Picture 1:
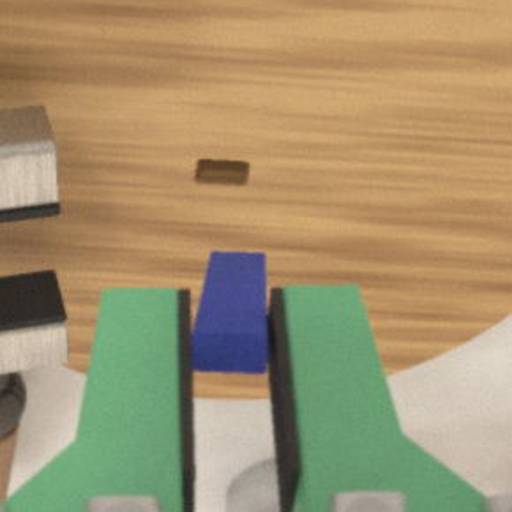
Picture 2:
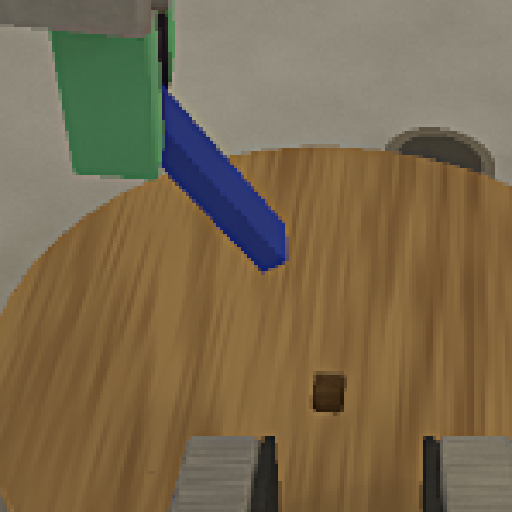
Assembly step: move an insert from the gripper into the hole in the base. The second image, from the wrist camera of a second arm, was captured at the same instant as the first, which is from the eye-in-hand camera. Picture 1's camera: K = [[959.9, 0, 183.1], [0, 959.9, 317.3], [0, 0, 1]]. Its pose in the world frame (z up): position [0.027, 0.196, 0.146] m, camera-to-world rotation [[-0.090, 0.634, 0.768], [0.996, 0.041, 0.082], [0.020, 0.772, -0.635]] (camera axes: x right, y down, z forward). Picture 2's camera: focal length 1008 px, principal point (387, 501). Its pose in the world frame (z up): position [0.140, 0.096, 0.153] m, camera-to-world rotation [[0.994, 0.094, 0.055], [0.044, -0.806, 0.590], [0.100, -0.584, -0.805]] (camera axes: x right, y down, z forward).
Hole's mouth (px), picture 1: (222, 173)
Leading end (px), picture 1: (237, 266)
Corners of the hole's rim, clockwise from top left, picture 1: (197, 159), (250, 162), (245, 186), (194, 183)
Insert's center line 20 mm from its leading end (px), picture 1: (234, 303)
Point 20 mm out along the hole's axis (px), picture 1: (227, 258)
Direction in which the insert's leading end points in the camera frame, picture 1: [0.08, -0.28, 0.96]
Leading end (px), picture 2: (273, 248)
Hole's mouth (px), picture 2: (328, 391)
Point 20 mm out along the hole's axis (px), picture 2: (334, 306)
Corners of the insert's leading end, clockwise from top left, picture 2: (261, 234), (285, 223), (286, 262), (261, 273)
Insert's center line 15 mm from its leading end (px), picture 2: (212, 181)
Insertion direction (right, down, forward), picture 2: [-0.10, 0.58, 0.81]
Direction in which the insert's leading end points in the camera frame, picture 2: [0.47, 0.42, 0.78]
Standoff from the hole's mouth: 30.7 mm
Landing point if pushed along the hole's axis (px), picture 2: (272, 387)
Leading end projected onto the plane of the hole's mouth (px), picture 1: (227, 129)
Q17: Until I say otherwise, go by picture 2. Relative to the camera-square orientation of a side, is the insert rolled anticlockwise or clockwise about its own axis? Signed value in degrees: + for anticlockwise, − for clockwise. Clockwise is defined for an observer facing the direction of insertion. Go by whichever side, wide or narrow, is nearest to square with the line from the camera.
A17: -29.1
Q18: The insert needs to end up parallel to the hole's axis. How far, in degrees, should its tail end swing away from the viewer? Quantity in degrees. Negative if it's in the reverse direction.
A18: 7.5
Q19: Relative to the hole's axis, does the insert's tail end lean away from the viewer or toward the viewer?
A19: Toward
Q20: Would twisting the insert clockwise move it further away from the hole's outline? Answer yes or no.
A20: No
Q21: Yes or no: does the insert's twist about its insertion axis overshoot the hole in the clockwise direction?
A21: No
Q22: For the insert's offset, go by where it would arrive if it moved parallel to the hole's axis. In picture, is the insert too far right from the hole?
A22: No
